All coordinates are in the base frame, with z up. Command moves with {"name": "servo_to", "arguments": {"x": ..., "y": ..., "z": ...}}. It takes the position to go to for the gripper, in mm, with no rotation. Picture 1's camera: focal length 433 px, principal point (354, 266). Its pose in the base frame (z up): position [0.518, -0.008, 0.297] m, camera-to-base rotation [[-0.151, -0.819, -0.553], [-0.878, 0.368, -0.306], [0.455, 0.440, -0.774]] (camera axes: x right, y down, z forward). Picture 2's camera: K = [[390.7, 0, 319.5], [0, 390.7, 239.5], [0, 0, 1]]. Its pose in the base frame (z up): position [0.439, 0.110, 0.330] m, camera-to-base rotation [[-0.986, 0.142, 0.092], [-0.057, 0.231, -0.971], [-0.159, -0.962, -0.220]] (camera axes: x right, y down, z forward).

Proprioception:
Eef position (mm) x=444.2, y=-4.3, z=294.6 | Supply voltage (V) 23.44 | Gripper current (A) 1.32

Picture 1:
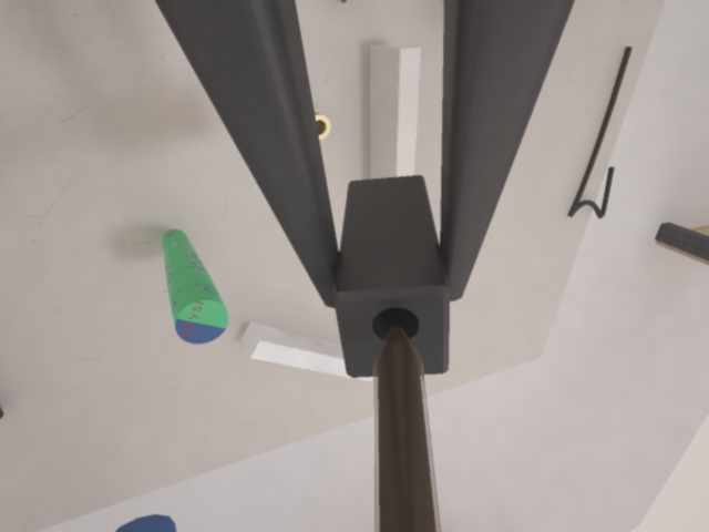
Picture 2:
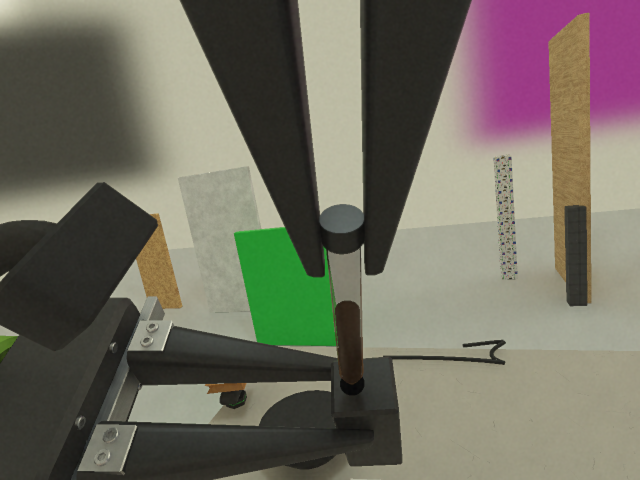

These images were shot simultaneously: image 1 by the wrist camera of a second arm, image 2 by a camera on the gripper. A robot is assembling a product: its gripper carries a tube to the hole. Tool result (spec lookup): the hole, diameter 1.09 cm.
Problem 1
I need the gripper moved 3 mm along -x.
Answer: {"name": "servo_to", "arguments": {"x": 441.2, "y": -4.3, "z": 294.6}}

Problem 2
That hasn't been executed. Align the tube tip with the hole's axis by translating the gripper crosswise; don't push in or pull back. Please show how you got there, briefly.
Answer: Now at x=444.2, y=-4.3, z=294.6
Move by x=0.0, y=0.1, z=-0.1
x: 444.2 + 0.0 = 444.2
y: -4.3 + 0.1 = -4.2
z: 294.6 - 0.1 = 294.5
Final answer: {"name": "servo_to", "arguments": {"x": 444.2, "y": -4.2, "z": 294.5}}
